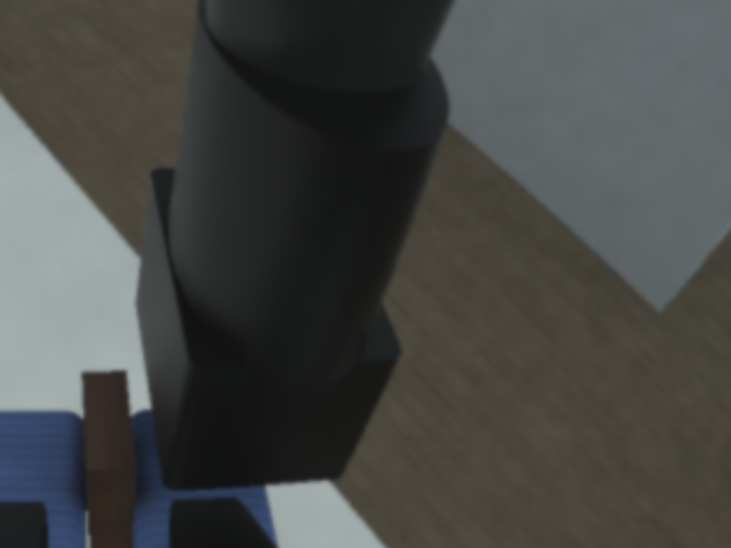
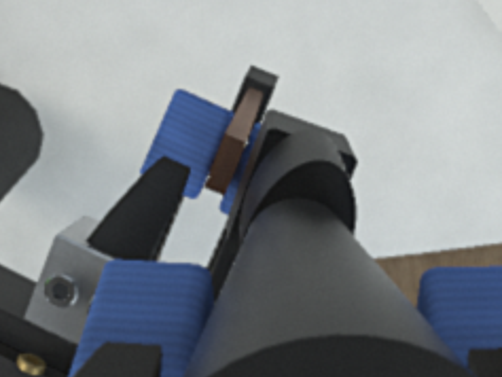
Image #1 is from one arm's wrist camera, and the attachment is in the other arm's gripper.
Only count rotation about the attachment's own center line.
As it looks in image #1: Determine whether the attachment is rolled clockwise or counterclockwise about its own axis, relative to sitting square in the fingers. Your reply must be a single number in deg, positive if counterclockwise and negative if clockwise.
-19.9
